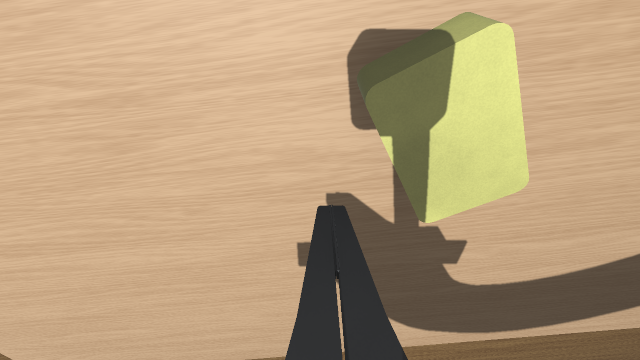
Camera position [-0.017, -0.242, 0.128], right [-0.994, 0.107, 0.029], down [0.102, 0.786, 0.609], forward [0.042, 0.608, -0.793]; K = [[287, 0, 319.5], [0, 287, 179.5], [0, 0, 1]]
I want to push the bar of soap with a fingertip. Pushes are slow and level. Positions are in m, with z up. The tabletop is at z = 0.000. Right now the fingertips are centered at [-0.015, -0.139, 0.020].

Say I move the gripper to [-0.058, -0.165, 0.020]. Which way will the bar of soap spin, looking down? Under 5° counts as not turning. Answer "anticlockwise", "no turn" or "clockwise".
no turn

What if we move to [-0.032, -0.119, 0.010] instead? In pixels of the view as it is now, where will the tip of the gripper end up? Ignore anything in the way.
[362, 219]

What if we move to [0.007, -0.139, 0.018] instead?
[289, 209]
